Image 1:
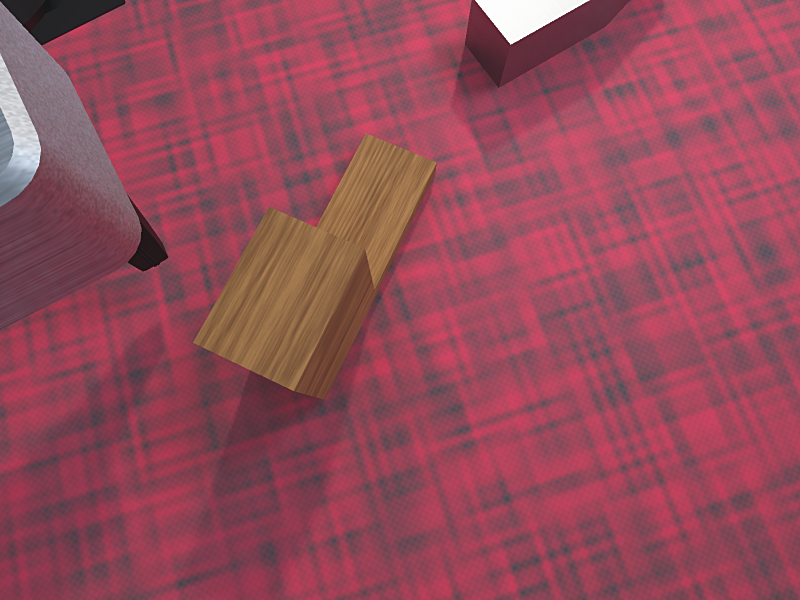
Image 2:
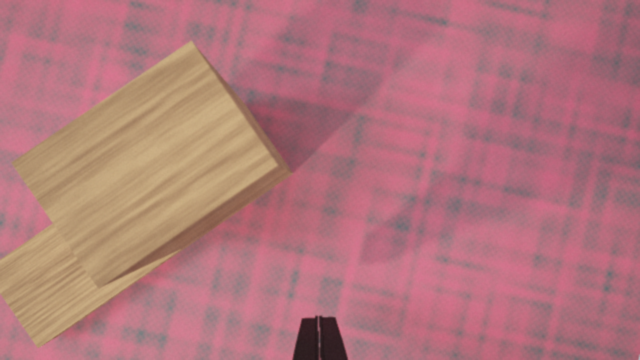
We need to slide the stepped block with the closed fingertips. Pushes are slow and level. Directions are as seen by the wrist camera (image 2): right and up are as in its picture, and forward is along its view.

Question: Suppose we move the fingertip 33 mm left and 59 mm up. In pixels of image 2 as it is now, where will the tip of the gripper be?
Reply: (214, 141)

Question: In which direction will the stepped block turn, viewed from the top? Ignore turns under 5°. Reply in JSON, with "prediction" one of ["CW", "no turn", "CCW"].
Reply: {"prediction": "CCW"}
